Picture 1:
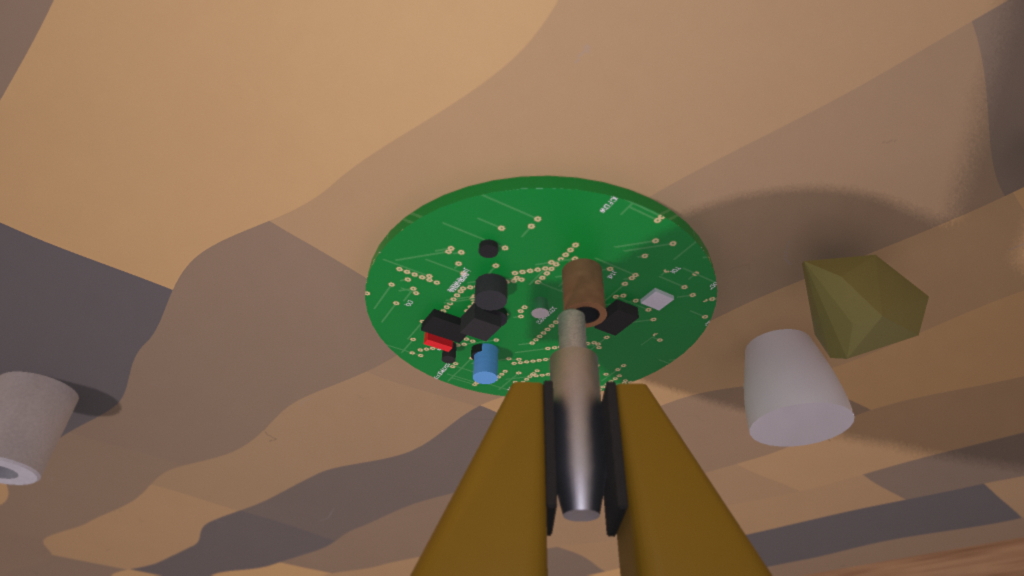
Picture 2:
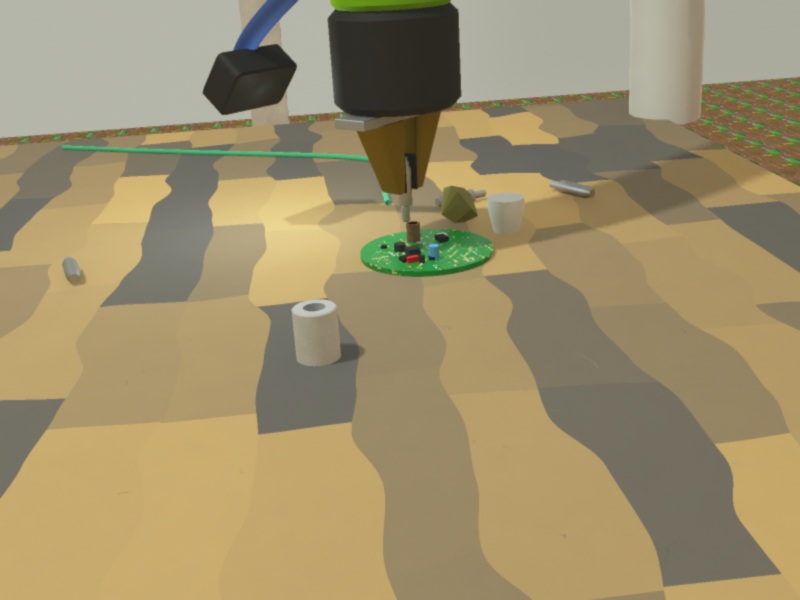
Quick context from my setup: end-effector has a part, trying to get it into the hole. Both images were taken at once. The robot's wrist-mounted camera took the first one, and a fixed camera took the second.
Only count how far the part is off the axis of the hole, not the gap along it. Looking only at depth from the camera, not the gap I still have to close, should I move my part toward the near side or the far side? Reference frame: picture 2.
Toward the far side.

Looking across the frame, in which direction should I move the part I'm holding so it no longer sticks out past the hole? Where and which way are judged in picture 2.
To the right.
